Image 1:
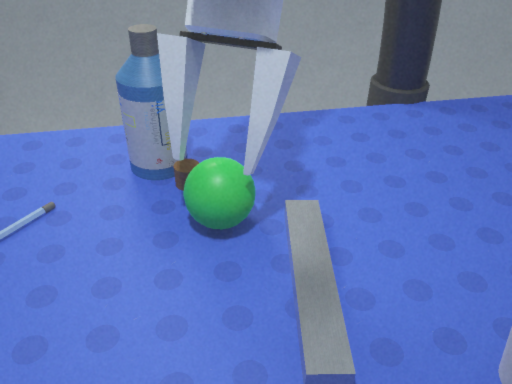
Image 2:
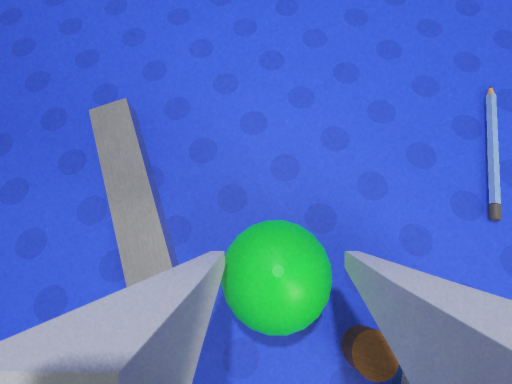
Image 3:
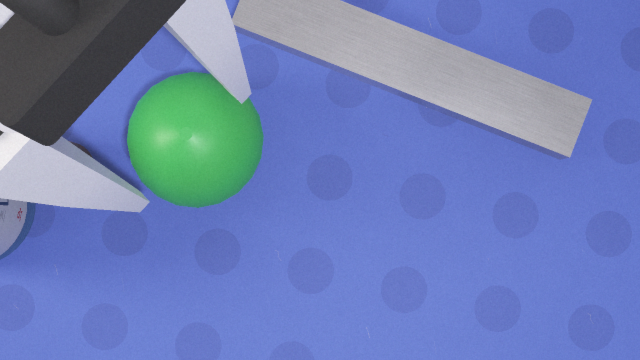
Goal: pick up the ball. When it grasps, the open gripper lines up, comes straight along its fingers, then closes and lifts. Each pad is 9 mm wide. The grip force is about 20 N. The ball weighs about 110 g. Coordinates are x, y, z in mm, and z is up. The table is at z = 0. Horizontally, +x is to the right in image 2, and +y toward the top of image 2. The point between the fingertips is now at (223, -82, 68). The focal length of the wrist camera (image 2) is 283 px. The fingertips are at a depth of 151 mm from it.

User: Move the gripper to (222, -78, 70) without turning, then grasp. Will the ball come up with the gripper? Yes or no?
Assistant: No

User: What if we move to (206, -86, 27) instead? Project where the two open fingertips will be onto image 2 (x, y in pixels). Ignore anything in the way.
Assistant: (208, 271) and (304, 272)

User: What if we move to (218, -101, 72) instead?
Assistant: (213, 296) and (341, 297)

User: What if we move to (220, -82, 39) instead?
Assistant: (227, 263) and (328, 263)

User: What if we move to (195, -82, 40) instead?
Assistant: (187, 263) and (288, 263)
